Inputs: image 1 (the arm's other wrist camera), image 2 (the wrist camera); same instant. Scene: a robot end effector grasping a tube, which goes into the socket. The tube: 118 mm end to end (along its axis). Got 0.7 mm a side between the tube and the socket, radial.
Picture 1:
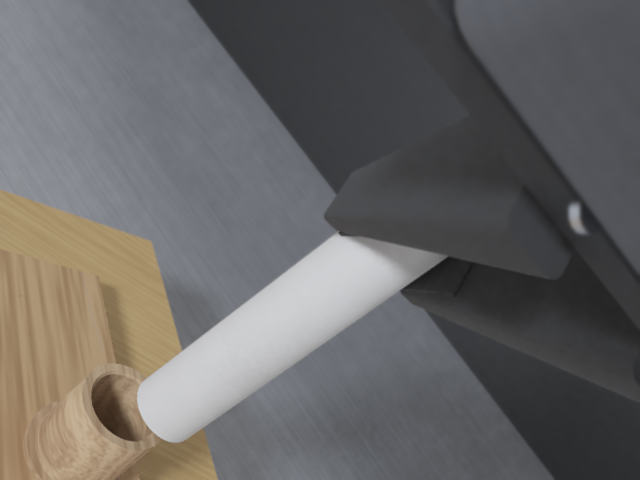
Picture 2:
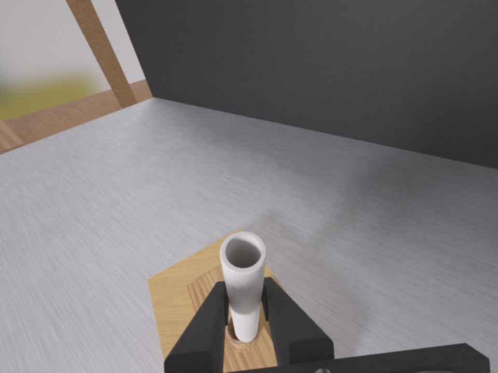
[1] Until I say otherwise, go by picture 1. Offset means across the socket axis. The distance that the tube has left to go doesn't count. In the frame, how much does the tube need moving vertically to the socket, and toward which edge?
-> 7.2 mm, toward the top edge
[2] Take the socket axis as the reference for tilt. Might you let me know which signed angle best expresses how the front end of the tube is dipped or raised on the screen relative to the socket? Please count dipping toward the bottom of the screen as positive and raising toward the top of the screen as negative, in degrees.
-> -4°
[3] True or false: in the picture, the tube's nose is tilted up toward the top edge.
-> True
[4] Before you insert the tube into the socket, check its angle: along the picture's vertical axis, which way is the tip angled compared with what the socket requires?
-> Up
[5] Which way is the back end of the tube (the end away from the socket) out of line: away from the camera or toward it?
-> Away from the camera
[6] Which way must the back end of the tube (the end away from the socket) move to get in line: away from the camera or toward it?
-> Toward it
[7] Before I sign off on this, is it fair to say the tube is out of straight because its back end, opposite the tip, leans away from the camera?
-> Yes
